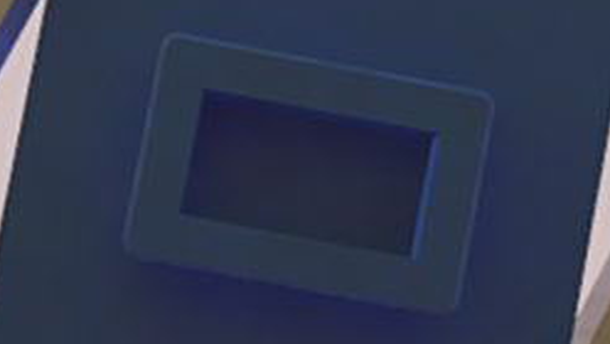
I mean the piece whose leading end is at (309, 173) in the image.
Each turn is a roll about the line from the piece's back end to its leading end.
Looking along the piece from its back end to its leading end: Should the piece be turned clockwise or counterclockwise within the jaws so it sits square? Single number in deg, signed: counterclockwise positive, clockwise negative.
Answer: 17
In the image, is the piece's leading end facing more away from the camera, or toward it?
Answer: toward
